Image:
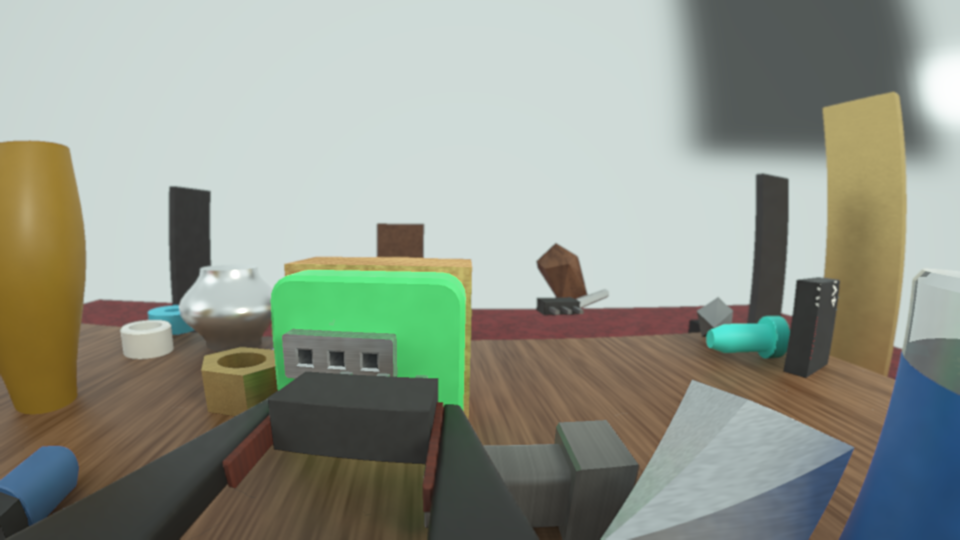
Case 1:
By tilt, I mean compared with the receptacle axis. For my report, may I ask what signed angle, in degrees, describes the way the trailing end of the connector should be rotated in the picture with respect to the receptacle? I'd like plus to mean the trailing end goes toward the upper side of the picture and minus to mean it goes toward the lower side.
-4°

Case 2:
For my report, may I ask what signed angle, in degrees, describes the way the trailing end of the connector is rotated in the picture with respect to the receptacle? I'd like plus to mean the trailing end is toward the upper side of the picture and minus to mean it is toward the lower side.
+4°

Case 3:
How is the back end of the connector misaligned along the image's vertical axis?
Tilted up

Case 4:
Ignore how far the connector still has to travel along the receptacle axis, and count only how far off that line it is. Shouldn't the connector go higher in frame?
Yes

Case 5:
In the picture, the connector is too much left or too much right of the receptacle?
Too much right
